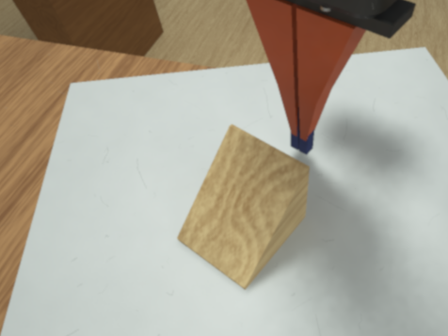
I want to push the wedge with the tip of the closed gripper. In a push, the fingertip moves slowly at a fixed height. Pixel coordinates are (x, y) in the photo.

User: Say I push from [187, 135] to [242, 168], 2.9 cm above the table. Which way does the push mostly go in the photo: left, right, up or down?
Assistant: right

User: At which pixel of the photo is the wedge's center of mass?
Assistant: [249, 203]

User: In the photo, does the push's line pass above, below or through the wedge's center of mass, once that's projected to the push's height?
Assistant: Above it

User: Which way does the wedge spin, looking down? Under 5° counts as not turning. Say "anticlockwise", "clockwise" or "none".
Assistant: clockwise
